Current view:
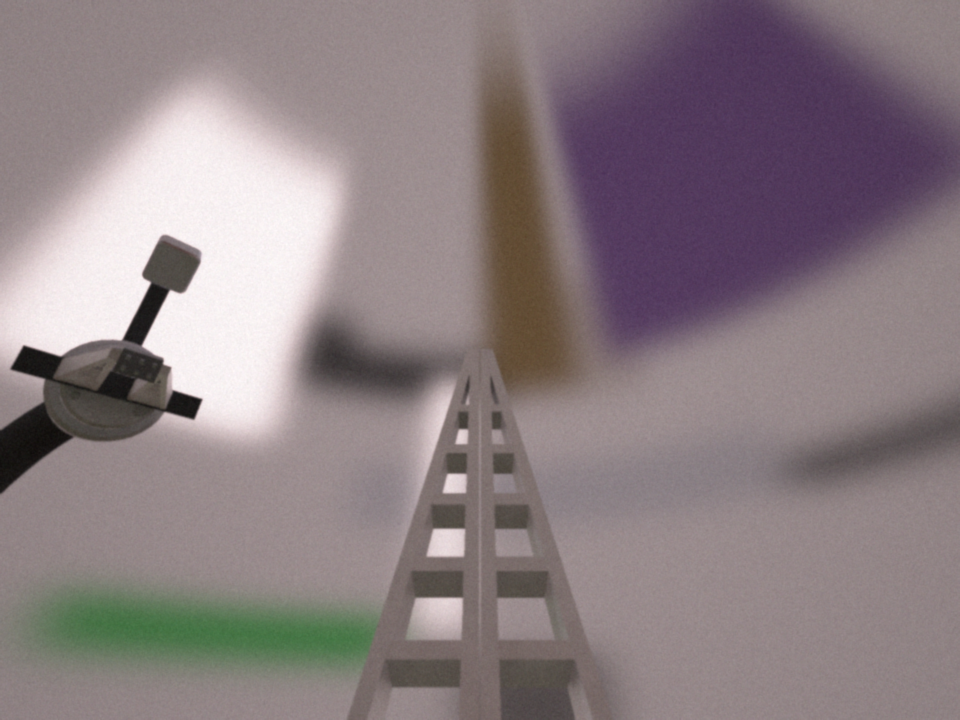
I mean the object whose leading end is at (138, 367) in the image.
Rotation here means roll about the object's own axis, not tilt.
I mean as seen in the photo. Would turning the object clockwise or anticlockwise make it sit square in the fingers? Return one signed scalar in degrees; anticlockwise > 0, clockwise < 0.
0
